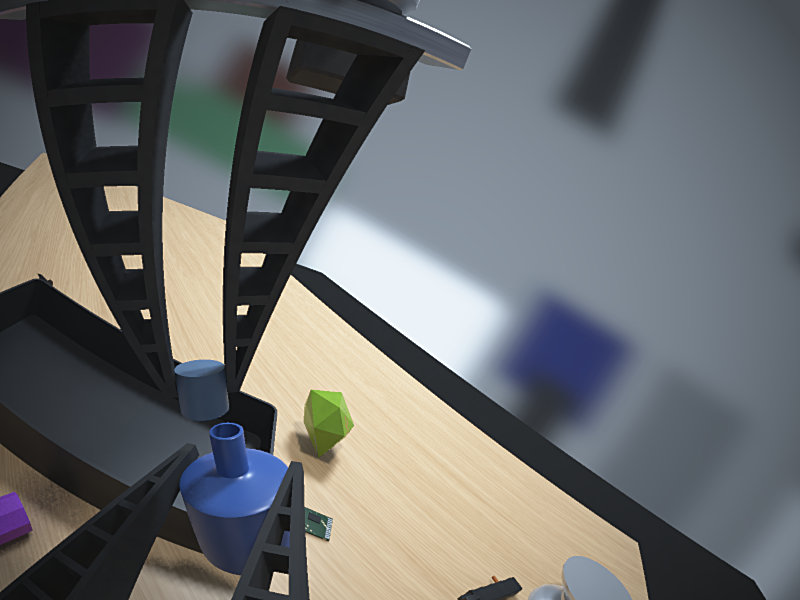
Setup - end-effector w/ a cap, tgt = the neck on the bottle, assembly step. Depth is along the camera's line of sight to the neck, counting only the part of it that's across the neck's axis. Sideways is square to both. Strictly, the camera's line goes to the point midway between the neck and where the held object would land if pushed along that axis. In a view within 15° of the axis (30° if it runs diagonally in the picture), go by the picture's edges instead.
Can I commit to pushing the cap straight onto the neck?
Not yet. Move the cap 5.7 mm right and 1.8 mm to the far side. Then guide it straight on.
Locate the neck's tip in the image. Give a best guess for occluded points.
[225, 430]
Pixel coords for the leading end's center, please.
[205, 409]
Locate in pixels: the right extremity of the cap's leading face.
[229, 406]
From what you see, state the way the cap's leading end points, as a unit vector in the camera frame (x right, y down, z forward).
[-0.05, 0.99, 0.16]
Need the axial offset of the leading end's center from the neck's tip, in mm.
9.0 mm
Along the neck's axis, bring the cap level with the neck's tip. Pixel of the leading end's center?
[209, 435]
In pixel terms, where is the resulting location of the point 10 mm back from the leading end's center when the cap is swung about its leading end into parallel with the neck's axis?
[201, 378]
